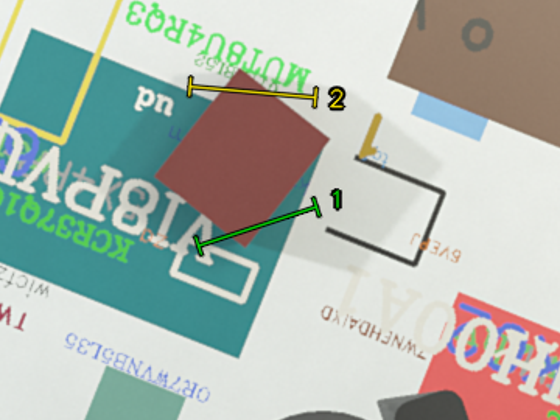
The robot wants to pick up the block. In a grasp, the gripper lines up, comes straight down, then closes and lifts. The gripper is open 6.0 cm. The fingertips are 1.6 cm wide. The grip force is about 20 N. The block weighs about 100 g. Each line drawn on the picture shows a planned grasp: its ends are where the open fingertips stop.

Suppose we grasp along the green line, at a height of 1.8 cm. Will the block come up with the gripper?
No.
